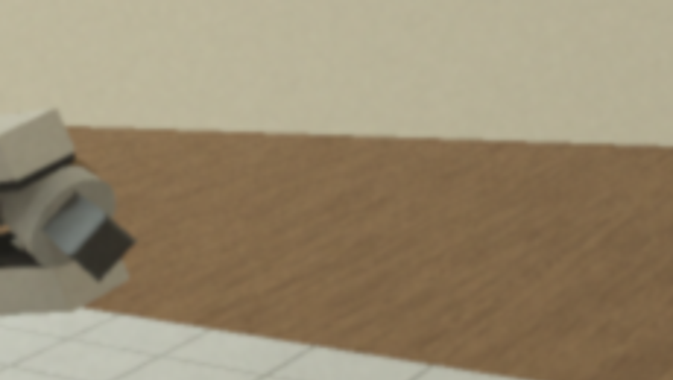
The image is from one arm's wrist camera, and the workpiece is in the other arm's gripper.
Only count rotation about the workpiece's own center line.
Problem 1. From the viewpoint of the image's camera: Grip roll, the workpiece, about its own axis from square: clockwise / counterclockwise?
Counterclockwise

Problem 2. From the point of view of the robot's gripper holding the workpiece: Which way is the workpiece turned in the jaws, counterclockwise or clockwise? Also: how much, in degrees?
27° clockwise

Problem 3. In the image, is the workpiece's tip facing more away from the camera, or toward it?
Toward

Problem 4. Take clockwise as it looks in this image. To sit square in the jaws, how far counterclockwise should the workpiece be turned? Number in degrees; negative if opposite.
-27
